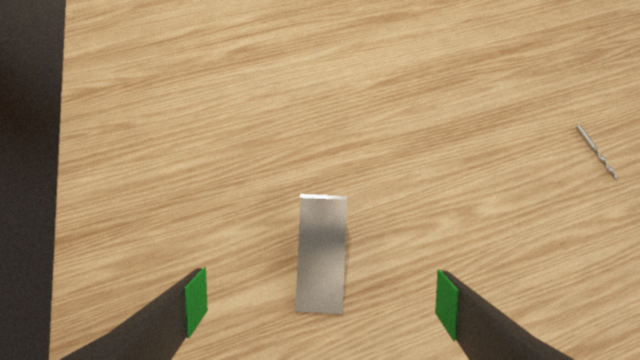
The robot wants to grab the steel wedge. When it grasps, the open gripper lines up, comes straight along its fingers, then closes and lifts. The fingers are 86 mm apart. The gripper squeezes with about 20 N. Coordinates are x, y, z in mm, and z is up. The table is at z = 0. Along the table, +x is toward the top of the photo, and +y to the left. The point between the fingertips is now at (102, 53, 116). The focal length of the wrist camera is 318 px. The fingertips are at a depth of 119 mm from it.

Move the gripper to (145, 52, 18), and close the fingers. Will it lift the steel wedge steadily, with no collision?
Yes

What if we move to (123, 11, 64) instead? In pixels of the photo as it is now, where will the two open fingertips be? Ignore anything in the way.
(319, 265) and (476, 267)

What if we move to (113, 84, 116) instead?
(131, 261) and (350, 263)

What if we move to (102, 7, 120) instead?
(329, 287) and (566, 289)

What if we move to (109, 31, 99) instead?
(272, 279) and (472, 281)

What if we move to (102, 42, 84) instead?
(252, 300) and (438, 301)
